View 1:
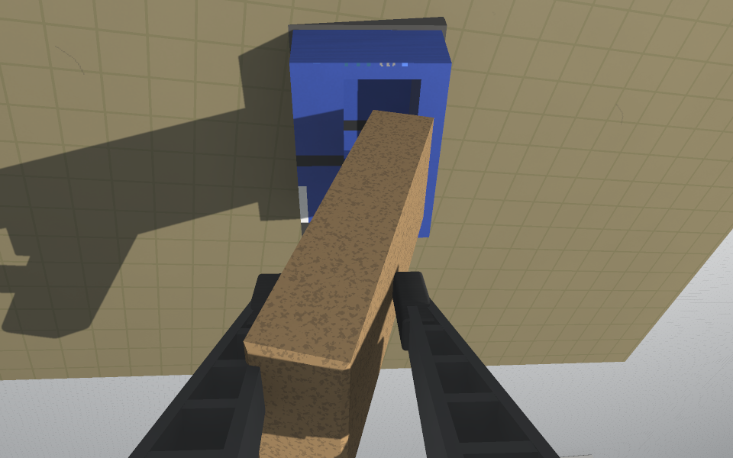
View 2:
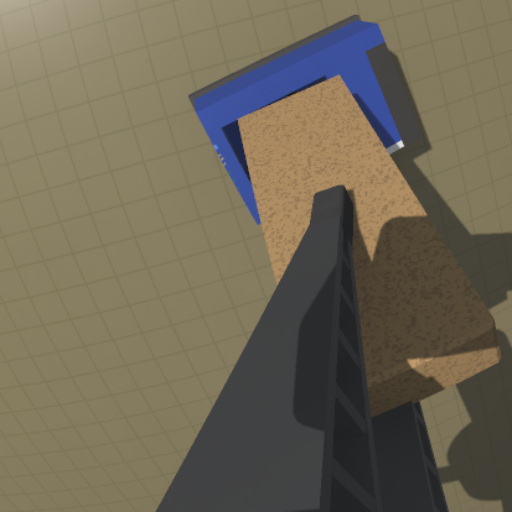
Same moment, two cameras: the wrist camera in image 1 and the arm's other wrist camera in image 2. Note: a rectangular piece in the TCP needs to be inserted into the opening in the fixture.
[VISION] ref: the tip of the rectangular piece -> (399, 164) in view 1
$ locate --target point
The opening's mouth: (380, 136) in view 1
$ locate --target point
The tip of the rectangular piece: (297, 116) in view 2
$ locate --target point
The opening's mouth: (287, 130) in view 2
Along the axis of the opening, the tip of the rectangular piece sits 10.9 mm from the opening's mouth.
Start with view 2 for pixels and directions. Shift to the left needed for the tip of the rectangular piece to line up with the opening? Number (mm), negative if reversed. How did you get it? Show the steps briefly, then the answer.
Tip at (297, 116), opening at (287, 130)
Gap along the axis ≈ 10.9 mm
Pushed straight in, it lands at (291, 110)
Its miss has a component of 4.1 px to the right
Scale that way ≈ 2.51 px/mm
Offset = 4.1 / 2.51 = 1.6 mm
Answer: 1.6
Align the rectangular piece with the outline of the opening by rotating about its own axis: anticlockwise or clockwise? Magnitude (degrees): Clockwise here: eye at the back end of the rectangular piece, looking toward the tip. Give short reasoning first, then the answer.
Across its tip, its midline runs from (251, 137) to (343, 96)
Matched to the opening, that would run from (251, 137) to (343, 96)
So it's rolled about 0°
Answer: 0°
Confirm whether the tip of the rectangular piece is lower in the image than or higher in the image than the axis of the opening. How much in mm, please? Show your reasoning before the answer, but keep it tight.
Tip at (297, 116), opening at (287, 130)
Gap along the axis ≈ 10.9 mm
Pushed straight in, it lands at (291, 110)
Its miss has a component of 19.5 px toward the top of the picture
Scale that way ≈ 2.48 px/mm
Offset = 19.5 / 2.48 = 7.9 mm
Answer: Higher, 7.9 mm
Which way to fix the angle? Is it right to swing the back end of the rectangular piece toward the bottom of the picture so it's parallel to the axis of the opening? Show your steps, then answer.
Tip at (297, 116)
50 mm back along its center line: (334, 204)
If it were straight, that would be at (338, 158)
The difference has a component of 49.0 px toward the bottom of the picture
At about 3.25 px/mm, that's 49.0 / 3.25 = 15.1 mm
Its back end leans asin(15.1 / 50) = 18° that way, so its tip points toward the top of the picture
Answer: No
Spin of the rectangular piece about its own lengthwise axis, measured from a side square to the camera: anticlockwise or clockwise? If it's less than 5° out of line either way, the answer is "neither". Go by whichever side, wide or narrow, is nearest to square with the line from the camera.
neither
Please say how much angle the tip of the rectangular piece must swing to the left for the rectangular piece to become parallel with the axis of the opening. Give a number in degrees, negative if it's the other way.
1
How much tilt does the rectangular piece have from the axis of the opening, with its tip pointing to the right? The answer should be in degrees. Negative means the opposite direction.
1
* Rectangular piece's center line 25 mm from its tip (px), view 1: (385, 201)
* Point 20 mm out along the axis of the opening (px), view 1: (383, 170)
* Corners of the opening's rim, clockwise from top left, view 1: (343, 79), (421, 79), (411, 185), (344, 186)
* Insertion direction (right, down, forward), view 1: [-0.04, -0.68, 0.73]
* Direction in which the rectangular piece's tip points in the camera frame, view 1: [0.23, -0.55, 0.80]
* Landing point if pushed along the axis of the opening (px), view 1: (397, 146)
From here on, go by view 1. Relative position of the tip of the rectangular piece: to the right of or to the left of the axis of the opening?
Right
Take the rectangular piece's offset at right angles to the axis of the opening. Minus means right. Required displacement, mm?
5.9 mm
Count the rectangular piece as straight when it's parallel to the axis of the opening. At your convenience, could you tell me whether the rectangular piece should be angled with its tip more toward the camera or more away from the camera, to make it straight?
Toward
